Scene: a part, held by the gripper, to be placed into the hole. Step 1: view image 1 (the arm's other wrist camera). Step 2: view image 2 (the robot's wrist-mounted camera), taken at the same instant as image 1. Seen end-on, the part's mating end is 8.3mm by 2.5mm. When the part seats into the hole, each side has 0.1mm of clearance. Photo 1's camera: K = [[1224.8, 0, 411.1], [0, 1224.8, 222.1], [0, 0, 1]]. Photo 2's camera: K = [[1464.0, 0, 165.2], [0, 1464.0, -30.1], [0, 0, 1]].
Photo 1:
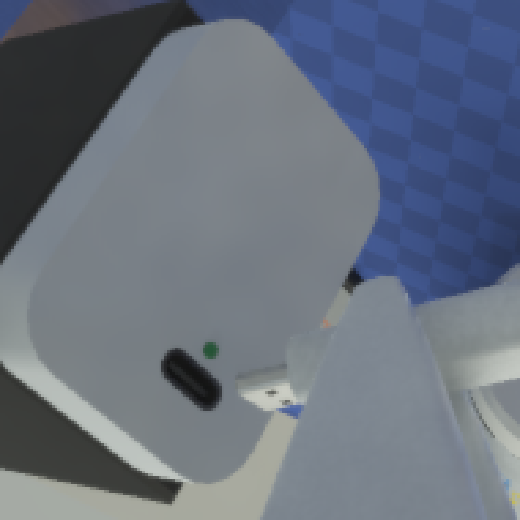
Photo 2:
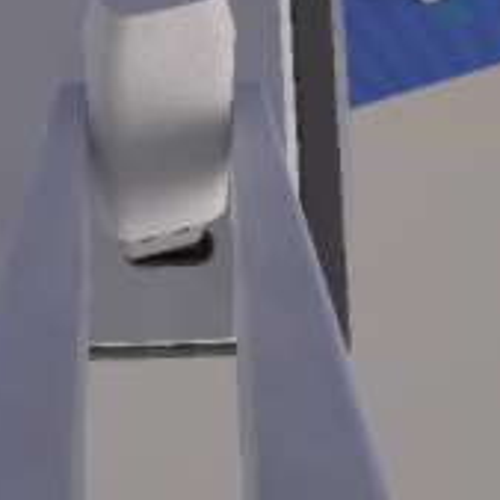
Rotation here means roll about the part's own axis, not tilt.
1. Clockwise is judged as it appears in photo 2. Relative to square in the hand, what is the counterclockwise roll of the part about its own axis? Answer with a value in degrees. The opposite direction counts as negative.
16

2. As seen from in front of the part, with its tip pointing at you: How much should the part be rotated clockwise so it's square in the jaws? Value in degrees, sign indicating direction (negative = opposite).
-16

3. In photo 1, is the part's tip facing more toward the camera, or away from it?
away

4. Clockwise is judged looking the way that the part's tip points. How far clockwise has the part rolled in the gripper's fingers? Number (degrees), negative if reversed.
-16
